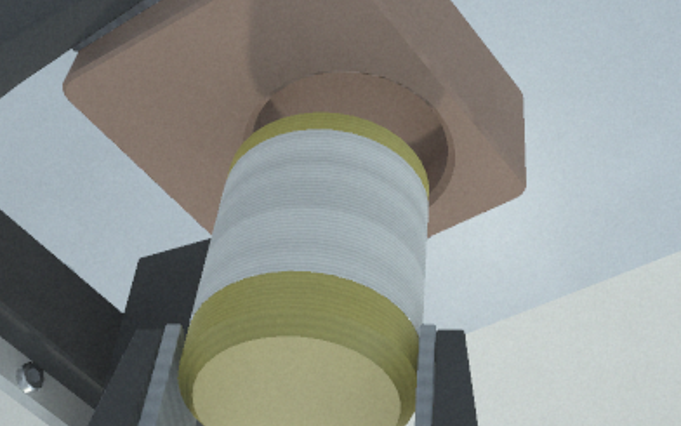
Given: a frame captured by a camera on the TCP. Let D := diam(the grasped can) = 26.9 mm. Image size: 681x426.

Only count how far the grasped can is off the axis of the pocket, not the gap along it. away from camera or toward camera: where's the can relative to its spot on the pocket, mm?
toward camera, 3 mm
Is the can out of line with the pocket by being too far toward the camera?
Yes
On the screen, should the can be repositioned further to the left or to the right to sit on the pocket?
It should be repositioned further to the right.
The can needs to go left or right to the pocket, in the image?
Right
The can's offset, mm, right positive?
-2 mm
